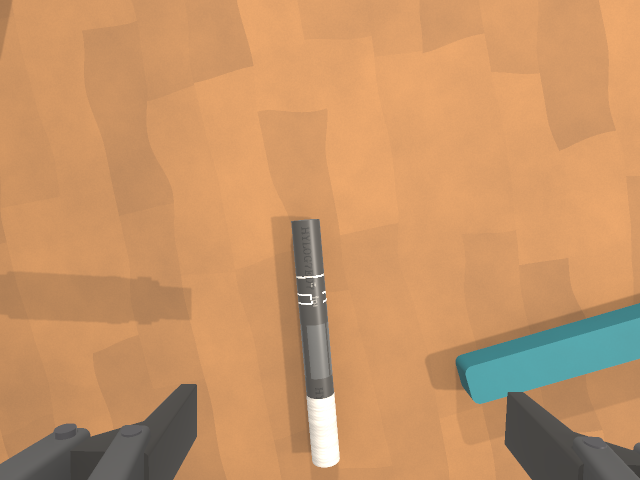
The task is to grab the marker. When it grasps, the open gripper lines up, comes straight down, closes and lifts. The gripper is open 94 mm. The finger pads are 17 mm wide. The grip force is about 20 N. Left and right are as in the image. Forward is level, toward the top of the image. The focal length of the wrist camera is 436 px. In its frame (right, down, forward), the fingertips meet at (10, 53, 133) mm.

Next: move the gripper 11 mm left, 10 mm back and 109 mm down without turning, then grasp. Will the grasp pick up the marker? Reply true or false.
false

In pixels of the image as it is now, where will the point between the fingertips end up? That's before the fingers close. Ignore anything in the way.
(318, 338)

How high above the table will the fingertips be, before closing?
14 mm

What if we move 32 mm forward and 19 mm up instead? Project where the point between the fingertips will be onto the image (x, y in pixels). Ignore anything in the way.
(356, 327)
